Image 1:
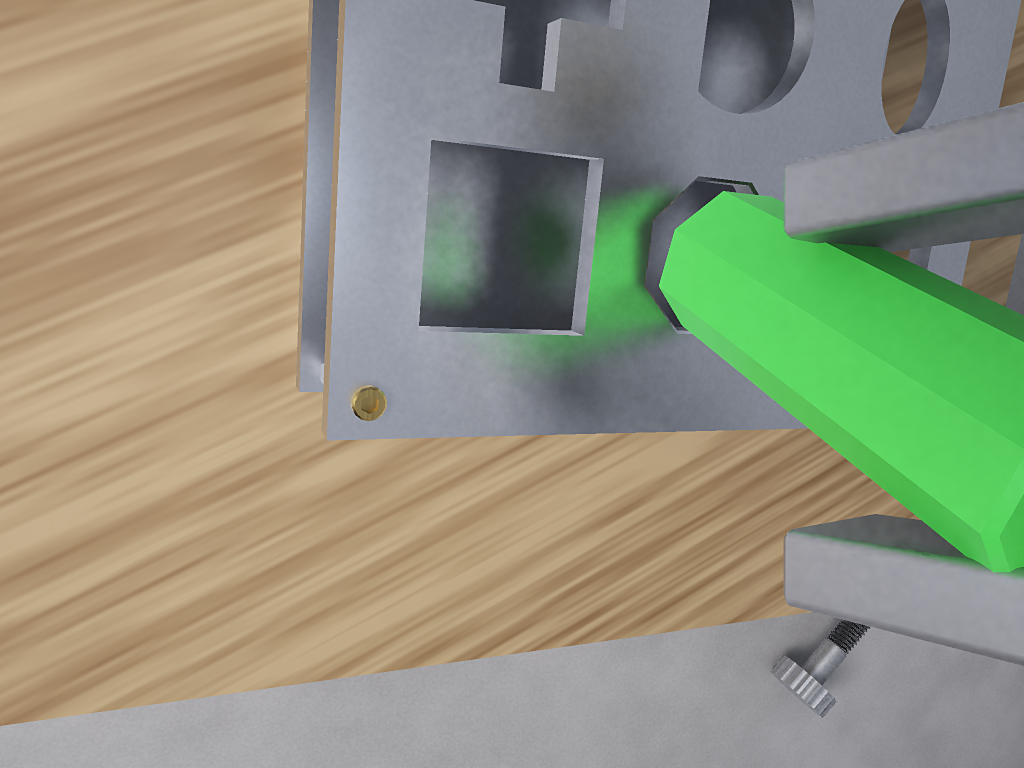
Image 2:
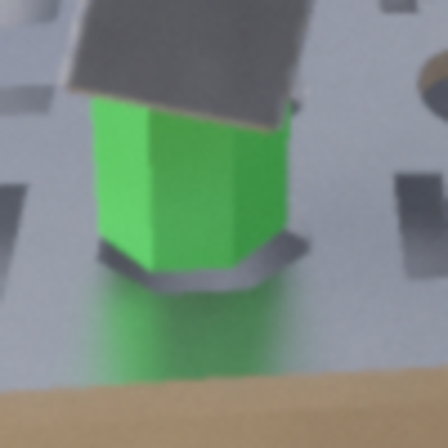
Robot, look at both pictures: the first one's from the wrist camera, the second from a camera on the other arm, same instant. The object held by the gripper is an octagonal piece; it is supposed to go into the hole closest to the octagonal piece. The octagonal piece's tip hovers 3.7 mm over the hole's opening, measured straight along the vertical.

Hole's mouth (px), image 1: (714, 258)
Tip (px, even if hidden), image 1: (722, 260)
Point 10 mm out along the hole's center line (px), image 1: (754, 264)
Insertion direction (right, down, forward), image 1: [-0.37, -0.23, 0.90]
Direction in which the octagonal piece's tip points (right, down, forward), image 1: [-0.34, -0.48, 0.81]
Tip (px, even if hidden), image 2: (196, 206)
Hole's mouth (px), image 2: (206, 232)
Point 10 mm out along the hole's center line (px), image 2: (206, 158)
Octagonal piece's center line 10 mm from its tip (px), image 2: (194, 145)
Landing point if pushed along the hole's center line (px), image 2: (196, 233)
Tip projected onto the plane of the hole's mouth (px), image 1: (708, 258)
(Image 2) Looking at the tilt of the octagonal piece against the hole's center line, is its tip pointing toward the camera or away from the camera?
Away
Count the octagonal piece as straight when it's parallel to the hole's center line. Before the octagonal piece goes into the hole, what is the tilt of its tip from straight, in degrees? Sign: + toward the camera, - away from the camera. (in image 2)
-15°
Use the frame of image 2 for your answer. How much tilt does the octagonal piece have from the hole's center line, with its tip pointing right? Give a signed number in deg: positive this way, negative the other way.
0
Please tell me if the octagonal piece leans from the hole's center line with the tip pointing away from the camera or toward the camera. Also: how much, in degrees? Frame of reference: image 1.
Toward, 1 degree
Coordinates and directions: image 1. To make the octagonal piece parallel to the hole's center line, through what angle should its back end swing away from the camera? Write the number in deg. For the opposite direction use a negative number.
-1
